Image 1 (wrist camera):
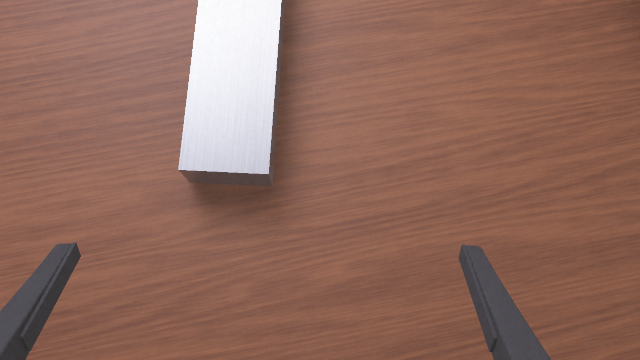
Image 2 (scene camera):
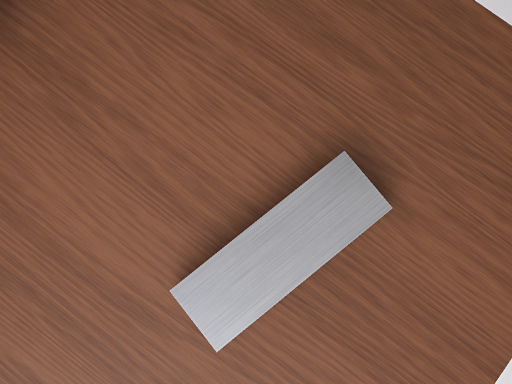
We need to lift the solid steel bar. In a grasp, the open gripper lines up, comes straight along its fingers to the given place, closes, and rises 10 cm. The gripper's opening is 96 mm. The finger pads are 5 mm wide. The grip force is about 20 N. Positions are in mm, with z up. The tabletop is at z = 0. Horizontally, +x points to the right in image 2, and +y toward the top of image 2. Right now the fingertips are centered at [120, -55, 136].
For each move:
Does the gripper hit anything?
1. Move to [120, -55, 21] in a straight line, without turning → No.
